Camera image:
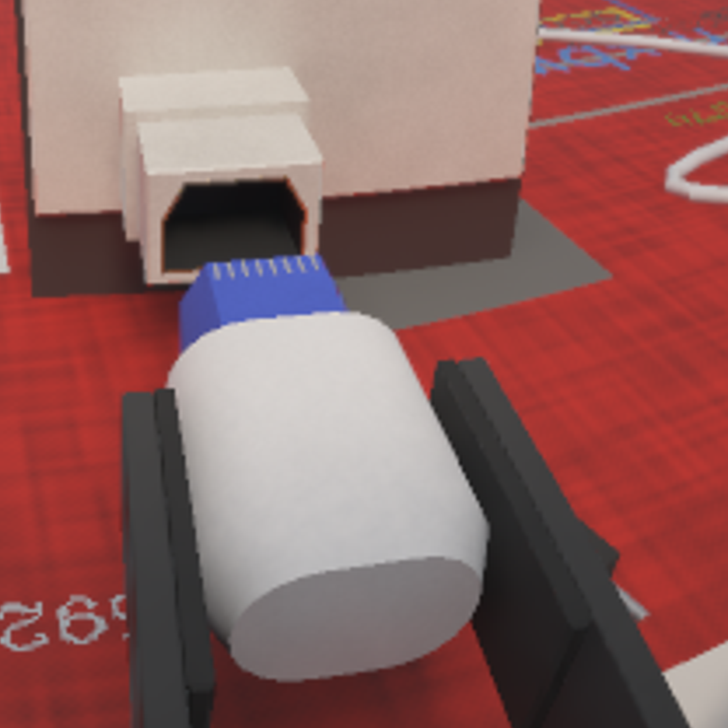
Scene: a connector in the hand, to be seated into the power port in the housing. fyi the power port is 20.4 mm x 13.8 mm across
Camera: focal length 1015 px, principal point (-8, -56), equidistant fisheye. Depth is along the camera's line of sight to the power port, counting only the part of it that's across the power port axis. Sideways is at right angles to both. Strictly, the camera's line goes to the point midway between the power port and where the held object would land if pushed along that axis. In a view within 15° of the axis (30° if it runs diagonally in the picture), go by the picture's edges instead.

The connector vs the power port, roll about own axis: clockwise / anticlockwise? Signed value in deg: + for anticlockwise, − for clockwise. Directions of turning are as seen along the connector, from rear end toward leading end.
0
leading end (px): (259, 303)
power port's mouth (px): (234, 225)
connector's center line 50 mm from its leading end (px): (352, 604)
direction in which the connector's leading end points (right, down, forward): [0.06, -0.22, 0.97]
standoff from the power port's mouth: 21 mm
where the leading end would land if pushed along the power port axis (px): (234, 225)
